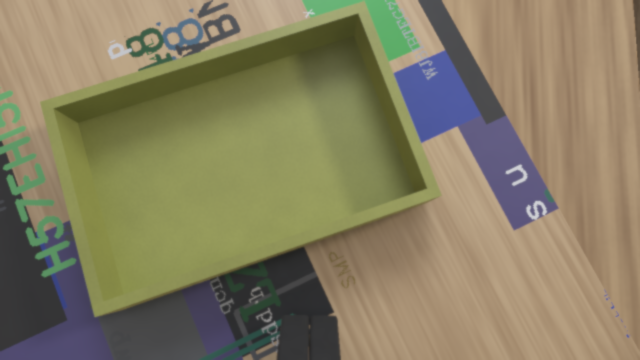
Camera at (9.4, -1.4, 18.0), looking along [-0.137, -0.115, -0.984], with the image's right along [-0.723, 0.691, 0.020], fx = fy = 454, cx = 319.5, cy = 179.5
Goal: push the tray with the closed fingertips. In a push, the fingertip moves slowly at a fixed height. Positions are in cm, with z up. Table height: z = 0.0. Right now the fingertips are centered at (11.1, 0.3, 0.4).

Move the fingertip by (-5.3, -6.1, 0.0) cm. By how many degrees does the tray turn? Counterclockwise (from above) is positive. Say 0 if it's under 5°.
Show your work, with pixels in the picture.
The push goes from (309, 327) to (300, 118).
In the picture, it goes mostly up.
The center of mass is at (244, 157).
The push's line passes right of the center of mass.
Pushing up, right of the center of mass, turns it counterclockwise.
Answer: 30

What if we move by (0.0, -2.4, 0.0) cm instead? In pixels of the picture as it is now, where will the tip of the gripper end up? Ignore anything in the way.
(265, 280)

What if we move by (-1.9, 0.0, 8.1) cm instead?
(375, 317)
